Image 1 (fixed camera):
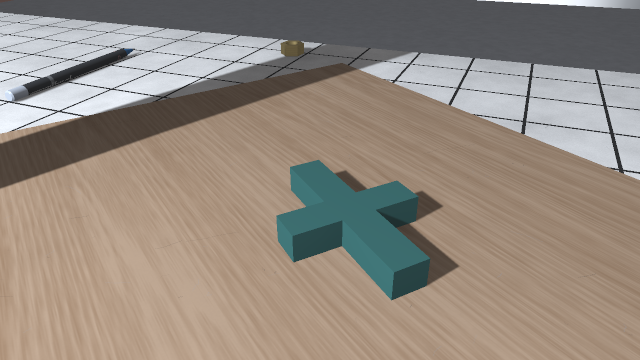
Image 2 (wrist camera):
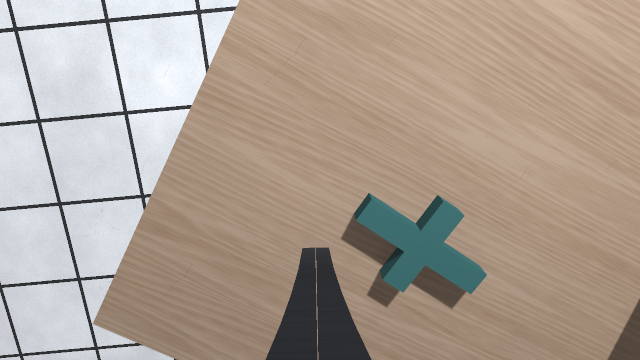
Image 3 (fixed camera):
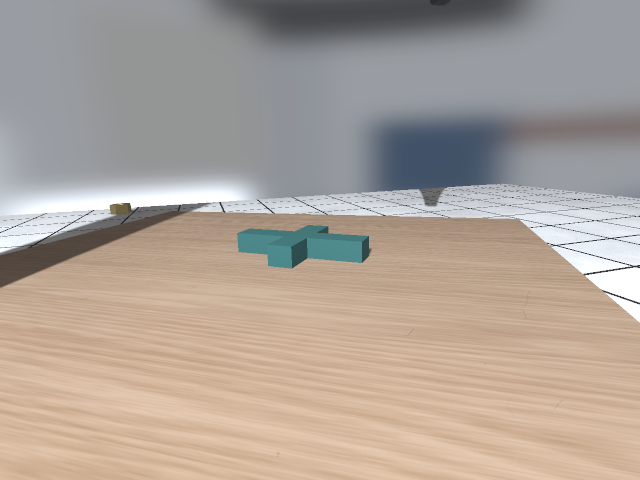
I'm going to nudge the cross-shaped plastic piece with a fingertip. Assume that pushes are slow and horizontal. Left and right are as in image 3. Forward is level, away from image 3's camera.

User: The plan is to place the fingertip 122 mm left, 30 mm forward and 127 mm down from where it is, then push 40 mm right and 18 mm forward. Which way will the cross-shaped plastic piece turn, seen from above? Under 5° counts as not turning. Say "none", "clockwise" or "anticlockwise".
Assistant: clockwise
